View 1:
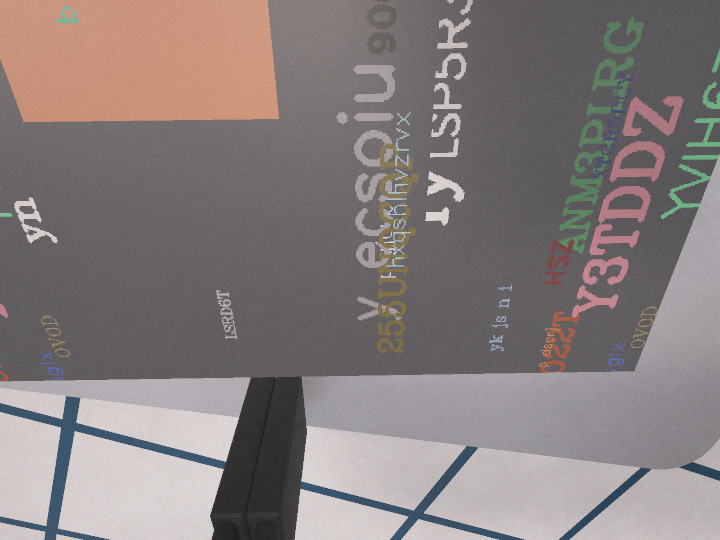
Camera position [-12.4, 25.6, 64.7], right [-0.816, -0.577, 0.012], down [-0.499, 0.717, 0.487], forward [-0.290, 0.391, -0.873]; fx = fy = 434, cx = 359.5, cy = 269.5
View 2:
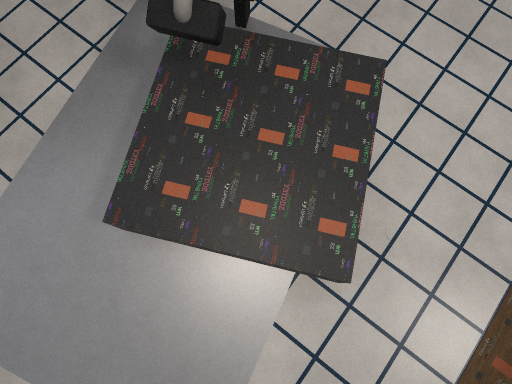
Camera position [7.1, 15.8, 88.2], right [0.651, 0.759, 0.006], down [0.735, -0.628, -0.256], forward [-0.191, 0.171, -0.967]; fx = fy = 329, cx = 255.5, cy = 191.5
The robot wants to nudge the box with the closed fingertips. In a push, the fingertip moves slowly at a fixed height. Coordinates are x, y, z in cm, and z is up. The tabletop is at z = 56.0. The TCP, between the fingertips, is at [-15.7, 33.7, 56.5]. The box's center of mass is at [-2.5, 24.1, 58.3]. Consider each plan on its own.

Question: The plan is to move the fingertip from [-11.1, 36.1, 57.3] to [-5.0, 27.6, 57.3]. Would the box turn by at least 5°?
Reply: No

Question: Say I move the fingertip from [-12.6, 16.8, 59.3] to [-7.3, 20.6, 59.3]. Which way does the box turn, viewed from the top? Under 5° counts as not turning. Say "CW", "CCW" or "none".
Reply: none

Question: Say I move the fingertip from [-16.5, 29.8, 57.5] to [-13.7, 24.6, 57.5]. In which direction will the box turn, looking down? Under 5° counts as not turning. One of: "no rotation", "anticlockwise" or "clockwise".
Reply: anticlockwise
